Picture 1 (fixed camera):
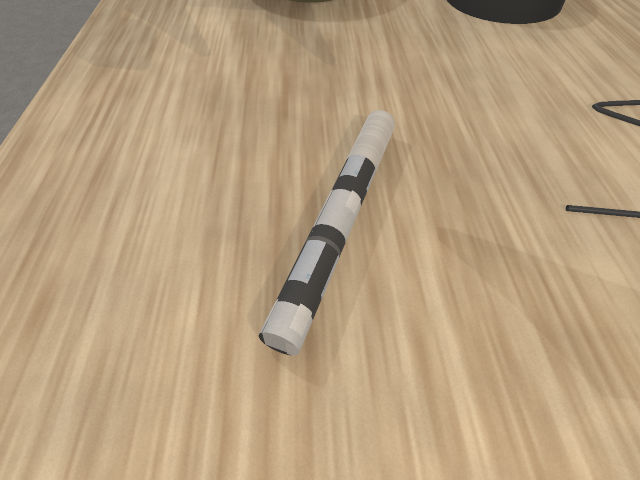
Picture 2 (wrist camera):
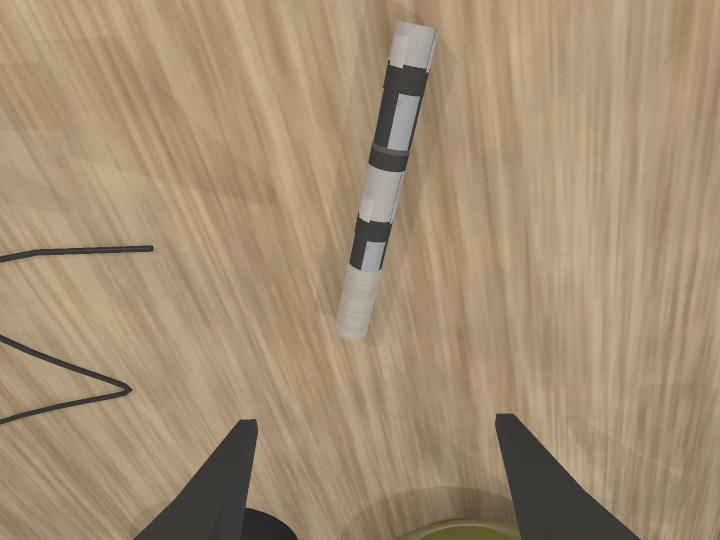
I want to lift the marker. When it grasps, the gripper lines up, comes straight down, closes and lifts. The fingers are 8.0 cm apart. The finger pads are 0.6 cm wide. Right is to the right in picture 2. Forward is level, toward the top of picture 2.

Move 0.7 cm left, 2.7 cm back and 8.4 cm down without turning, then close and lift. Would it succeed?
No.

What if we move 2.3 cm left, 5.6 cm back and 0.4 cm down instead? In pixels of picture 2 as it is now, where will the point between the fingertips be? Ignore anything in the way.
[315, 512]

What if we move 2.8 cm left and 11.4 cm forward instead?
[254, 43]

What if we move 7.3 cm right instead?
[594, 422]

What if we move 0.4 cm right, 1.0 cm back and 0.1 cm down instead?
[386, 440]

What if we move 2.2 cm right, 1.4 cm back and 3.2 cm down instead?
[427, 384]

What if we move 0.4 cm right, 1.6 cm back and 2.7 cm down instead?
[383, 396]

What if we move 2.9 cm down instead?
[373, 363]
